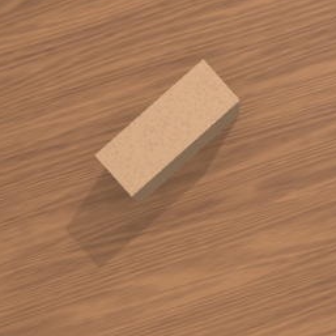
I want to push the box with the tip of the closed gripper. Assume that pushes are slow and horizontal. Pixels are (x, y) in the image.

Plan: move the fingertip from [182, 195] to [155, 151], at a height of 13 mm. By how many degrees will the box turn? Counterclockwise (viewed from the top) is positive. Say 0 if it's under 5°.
-26

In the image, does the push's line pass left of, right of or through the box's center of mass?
Left of it
